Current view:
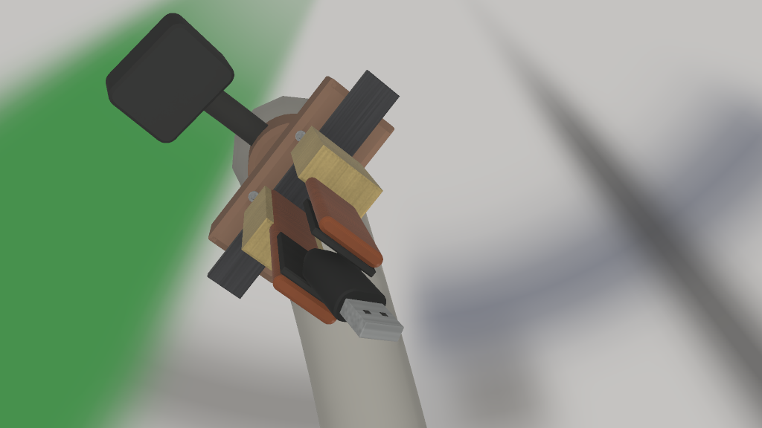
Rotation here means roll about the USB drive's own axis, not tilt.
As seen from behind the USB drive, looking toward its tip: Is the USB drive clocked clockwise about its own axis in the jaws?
yes
